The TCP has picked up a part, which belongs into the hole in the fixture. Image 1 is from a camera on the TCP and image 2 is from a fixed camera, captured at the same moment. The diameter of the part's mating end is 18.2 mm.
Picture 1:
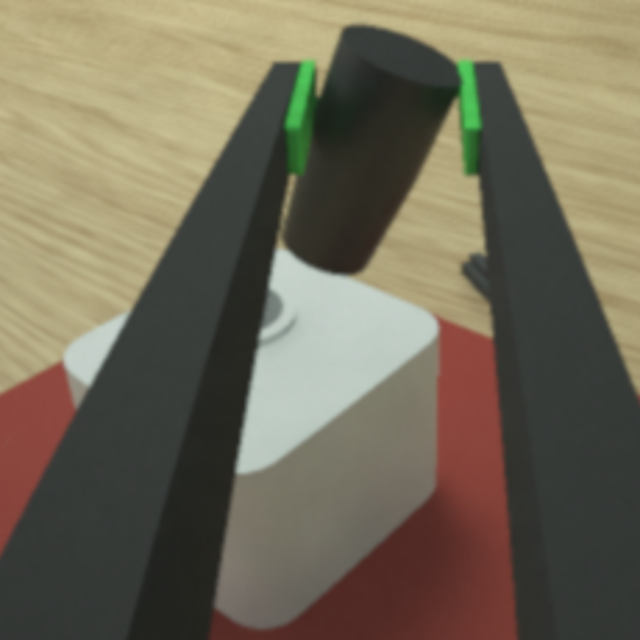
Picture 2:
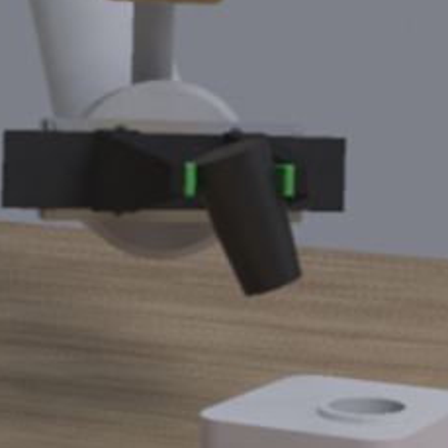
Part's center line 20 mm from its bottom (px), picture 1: (368, 139)
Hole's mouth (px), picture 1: (236, 308)
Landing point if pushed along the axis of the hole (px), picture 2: (268, 389)
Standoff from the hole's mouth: 26 mm
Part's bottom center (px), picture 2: (273, 284)

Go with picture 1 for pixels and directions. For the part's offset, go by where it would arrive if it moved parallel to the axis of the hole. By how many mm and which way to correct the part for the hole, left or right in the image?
16 mm left

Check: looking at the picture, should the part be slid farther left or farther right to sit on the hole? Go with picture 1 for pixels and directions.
Farther left

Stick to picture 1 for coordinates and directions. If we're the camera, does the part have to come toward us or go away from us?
away from us

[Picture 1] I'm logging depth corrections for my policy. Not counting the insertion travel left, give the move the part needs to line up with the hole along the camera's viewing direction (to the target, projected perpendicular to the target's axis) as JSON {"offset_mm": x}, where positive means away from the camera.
{"offset_mm": 23}

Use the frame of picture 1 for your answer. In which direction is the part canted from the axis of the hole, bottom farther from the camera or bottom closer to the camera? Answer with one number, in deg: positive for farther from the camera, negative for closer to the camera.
4

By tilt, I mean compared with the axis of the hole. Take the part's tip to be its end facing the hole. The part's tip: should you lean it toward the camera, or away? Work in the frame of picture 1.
toward
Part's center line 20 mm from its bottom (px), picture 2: (246, 207)
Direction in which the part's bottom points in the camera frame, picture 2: [0.30, 0.94, 0.15]
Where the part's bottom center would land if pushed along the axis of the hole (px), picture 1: (332, 375)
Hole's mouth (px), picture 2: (367, 405)
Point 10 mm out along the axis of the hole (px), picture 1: (231, 263)
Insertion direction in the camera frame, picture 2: [-0.05, 1.00, 0.04]

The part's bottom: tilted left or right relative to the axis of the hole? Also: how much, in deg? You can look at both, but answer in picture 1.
21° left
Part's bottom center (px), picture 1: (325, 247)
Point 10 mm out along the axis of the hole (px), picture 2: (369, 364)
